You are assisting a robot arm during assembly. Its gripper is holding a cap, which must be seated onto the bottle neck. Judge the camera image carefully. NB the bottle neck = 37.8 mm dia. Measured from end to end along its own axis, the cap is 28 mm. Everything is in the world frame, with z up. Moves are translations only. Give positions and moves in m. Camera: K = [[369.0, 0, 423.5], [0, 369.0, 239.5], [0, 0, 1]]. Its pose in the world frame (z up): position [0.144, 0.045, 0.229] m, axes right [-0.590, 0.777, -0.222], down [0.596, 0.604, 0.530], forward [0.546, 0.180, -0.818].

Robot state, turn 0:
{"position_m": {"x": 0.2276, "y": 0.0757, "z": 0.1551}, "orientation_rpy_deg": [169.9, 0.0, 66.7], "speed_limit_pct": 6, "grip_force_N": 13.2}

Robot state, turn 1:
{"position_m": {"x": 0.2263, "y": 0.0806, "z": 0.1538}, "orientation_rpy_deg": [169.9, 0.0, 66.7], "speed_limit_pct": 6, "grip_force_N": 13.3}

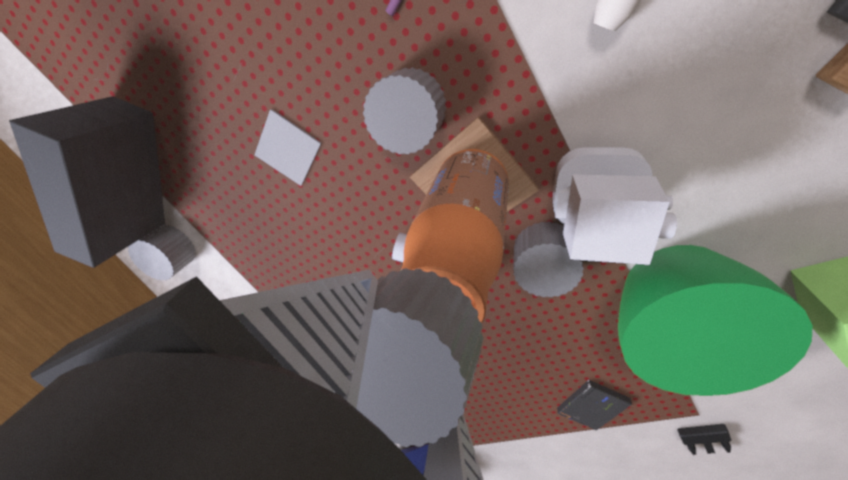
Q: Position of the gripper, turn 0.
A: {"x": 0.2276, "y": 0.0757, "z": 0.1551}

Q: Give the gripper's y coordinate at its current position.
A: 0.0806 m
